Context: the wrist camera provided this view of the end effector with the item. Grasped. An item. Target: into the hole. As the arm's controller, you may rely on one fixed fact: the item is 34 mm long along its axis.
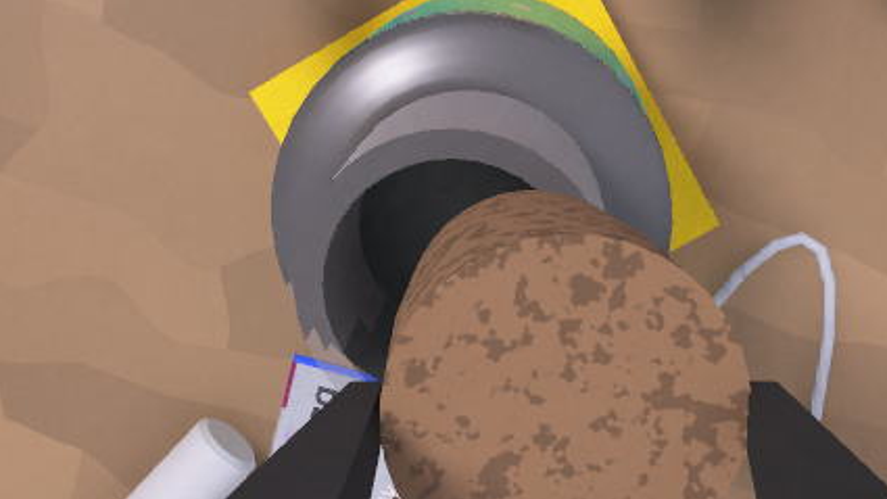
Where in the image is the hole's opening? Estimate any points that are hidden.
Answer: [453, 290]
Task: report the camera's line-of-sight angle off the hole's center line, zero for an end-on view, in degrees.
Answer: 14°
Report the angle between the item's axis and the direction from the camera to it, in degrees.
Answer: 16°
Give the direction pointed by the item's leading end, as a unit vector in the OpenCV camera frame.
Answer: [-0.11, -0.34, 0.93]
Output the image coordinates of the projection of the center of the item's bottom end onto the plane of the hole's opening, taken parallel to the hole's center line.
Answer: [533, 278]
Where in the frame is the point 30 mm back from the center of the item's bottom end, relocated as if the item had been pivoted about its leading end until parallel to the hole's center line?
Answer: [526, 403]
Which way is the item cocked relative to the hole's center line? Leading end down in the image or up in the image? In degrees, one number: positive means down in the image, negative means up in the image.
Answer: 0
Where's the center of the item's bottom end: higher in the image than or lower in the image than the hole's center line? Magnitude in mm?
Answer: Higher, 1 mm
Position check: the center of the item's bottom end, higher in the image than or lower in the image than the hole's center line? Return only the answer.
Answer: Higher
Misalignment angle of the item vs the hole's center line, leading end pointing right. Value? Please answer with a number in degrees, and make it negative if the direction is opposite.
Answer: -6
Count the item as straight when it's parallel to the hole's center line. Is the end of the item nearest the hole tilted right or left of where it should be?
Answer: left
